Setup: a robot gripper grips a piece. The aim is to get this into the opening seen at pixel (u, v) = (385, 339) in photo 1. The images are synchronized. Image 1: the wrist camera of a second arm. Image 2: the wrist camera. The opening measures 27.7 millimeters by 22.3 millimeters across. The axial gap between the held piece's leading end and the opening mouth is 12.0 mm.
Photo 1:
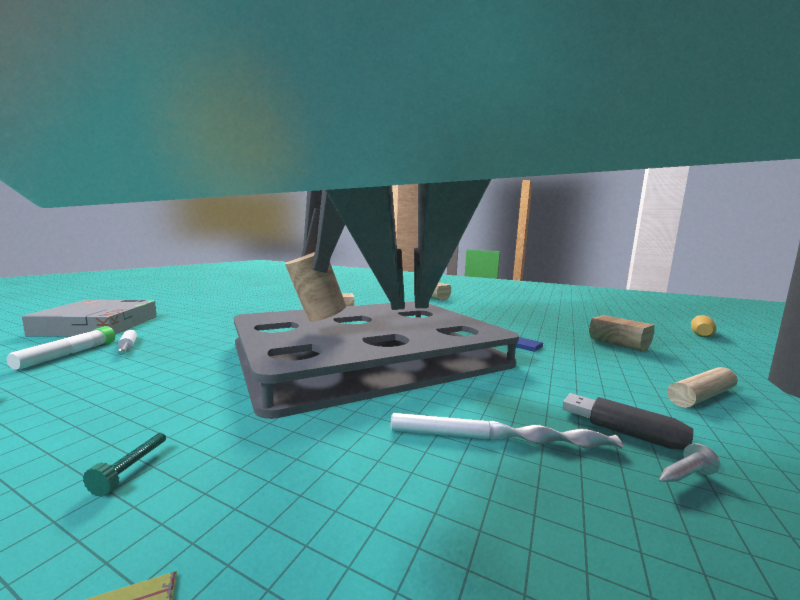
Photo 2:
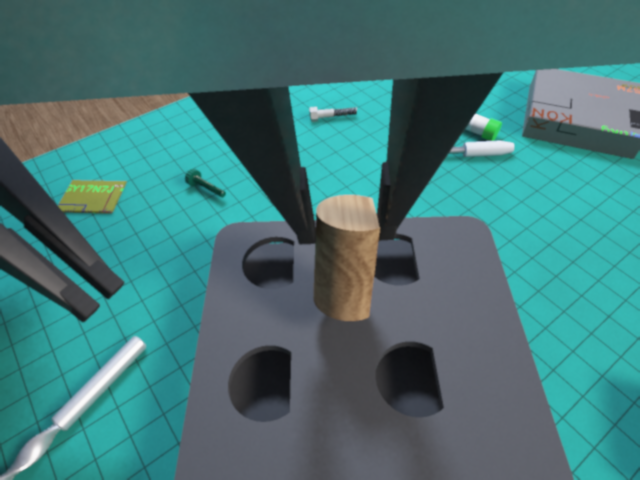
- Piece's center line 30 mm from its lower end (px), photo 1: (309,266)
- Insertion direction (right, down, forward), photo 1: [-0.03, 0.98, 0.19]
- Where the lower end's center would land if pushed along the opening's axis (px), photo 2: (346,314)
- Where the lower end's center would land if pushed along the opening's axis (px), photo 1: (327,331)
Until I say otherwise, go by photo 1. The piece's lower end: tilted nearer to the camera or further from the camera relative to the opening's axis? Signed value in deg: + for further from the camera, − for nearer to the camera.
4
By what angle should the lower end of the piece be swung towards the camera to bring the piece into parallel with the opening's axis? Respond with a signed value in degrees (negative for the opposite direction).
4
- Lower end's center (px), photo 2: (346,298)
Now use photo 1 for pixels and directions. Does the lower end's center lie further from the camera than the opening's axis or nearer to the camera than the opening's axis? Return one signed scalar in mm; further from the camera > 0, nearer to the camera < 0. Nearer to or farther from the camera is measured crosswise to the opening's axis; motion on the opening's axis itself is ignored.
17.5
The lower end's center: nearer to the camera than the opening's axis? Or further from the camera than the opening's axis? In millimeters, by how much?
Further, 17.5 mm
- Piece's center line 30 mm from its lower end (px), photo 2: (352,228)
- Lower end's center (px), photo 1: (327,312)
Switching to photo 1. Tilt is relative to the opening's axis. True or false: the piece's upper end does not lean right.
true
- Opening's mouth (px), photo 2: (266,381)
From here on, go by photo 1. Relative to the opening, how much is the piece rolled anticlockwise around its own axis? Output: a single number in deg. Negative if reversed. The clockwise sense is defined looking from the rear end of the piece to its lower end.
0
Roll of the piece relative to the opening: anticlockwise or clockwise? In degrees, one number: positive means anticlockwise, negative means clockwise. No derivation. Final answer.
0
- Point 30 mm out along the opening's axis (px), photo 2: (255,343)
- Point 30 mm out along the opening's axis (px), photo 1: (387,288)
